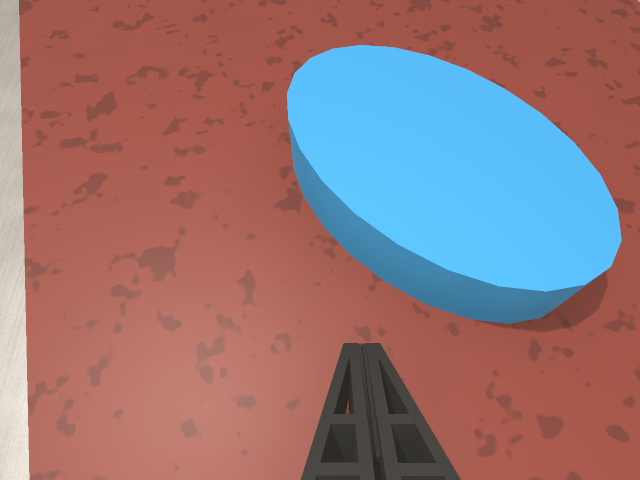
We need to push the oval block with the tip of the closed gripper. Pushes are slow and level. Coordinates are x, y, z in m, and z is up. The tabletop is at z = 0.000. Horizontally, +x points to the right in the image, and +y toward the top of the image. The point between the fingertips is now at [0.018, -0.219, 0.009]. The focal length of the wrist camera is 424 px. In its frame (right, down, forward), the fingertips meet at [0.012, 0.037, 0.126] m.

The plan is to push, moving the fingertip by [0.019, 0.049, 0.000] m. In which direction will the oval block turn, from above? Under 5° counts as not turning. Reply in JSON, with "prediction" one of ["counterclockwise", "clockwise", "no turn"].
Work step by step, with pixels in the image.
The push goes from [361, 362] to [407, 222].
In the image, it goes mostly up.
The center of mass is at [428, 171]. Projected to the push's height, it's at [425, 180].
The push's line passes through the center of mass.
Pushing up, through the center of mass, slides it with almost no turn.
Answer: {"prediction": "no turn"}
